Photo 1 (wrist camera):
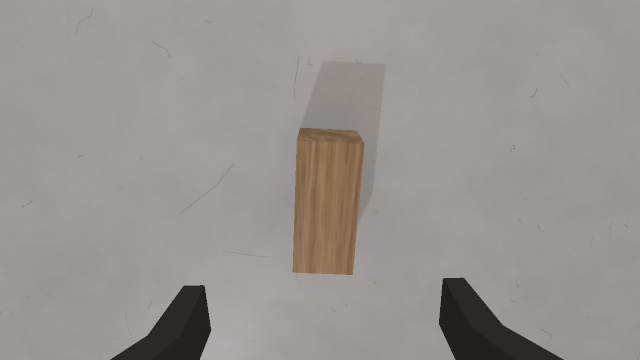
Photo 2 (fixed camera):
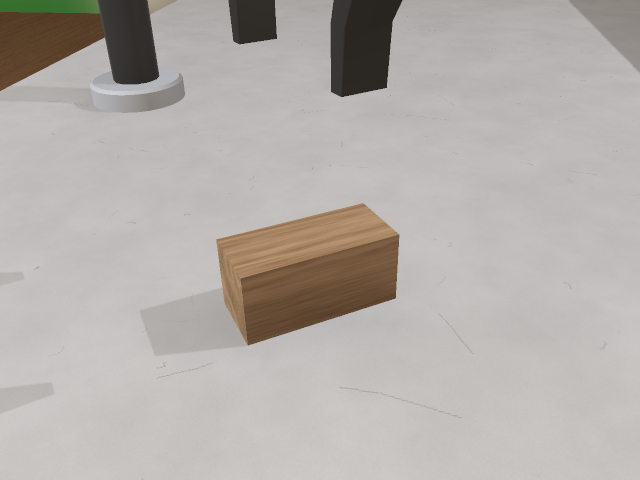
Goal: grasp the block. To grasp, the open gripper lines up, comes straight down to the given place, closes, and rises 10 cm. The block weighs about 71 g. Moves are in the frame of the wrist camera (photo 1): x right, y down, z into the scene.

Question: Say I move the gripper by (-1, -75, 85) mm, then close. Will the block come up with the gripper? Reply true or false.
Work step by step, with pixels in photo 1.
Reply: Open fingertips: (251, 128) and (390, 124)
Their height above the table: 21 mm
Way in: clear.
The fingers overlap it by 18 mm from their tips.
Width at the pads: 36 mm
Once gripped, the pads press on it head-on.
Weight: about 71 g
Center of mass: (325, 199), 40 mm horizontally from the middle of where it's gripped
The pads can hold that.
Answer: true

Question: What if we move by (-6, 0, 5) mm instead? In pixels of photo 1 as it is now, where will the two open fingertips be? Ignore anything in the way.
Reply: (195, 304) and (419, 297)

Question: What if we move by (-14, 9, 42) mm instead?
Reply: (204, 297) and (379, 292)

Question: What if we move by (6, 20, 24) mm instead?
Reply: (239, 336) and (434, 331)

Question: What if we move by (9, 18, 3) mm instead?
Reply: (235, 356) and (463, 349)

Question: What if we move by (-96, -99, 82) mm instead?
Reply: (86, 86) and (226, 82)

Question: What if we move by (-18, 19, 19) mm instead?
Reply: (177, 338) and (378, 332)

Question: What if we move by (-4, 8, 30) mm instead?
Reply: (220, 302) and (407, 297)
